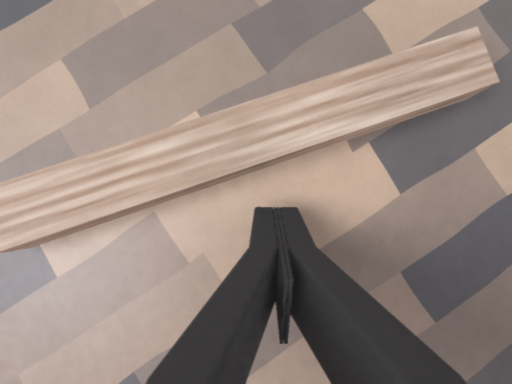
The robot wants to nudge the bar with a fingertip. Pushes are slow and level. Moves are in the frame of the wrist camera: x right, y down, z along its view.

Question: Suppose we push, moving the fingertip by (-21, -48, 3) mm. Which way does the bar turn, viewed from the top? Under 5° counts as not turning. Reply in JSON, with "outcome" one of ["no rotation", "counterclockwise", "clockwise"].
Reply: {"outcome": "clockwise"}

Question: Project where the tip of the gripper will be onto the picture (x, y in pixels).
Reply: (217, 103)

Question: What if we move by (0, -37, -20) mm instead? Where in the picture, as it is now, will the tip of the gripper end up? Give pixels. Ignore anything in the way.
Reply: (279, 120)
